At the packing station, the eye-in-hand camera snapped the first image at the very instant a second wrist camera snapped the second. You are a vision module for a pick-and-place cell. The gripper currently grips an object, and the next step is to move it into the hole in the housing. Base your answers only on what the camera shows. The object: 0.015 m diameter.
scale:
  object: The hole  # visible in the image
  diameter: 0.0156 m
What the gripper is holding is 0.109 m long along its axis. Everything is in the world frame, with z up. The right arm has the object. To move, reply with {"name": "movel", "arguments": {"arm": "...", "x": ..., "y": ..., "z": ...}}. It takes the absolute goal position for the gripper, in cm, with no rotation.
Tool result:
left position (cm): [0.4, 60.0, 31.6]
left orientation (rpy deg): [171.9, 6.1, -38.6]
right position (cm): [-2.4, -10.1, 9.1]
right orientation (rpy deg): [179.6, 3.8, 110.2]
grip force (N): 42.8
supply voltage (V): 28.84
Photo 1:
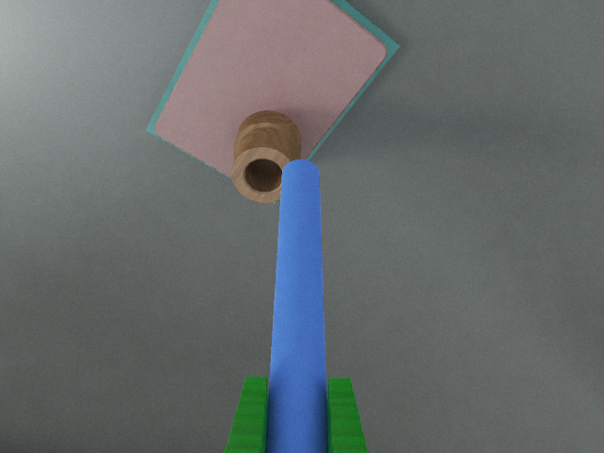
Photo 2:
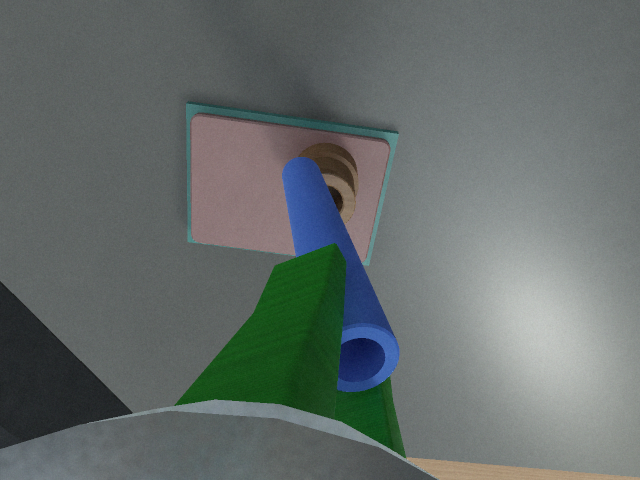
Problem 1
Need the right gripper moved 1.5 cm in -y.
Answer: {"name": "movel", "arguments": {"arm": "right", "x": -2.4, "y": -11.6, "z": 9.1}}
